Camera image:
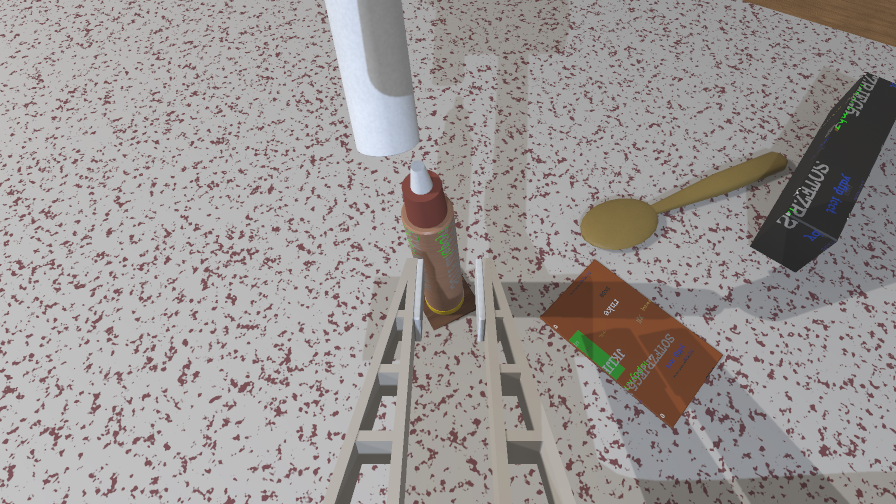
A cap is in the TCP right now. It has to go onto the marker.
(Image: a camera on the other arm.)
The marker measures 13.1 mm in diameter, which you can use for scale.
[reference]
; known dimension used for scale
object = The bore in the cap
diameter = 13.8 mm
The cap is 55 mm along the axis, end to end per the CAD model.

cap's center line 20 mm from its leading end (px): (374, 63)
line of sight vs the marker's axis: 39°
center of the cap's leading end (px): (388, 143)
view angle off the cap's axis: 67°
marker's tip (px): (417, 165)
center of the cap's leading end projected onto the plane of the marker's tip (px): (395, 167)
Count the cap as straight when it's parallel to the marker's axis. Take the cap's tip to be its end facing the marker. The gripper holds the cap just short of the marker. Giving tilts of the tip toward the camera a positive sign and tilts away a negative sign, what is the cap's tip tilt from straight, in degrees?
+25°
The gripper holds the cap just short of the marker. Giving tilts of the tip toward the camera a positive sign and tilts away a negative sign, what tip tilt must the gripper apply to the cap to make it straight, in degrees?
-25°
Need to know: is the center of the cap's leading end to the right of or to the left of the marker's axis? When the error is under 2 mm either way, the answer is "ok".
left
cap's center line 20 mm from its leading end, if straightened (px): (371, 83)
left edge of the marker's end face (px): (410, 167)
